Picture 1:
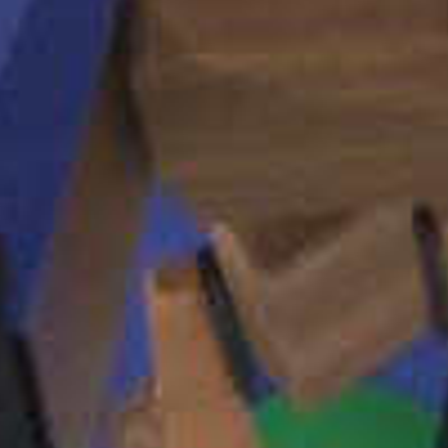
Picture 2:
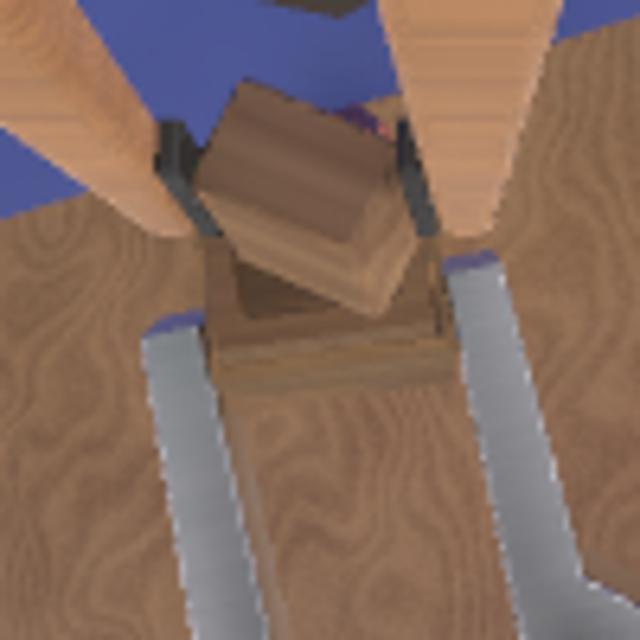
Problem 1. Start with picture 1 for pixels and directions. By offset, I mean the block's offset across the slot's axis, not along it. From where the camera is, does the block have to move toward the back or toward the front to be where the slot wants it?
back
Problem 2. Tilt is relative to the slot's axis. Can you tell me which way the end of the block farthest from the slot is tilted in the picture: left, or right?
Right
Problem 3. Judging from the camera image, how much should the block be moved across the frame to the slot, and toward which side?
2.4 mm toward the right
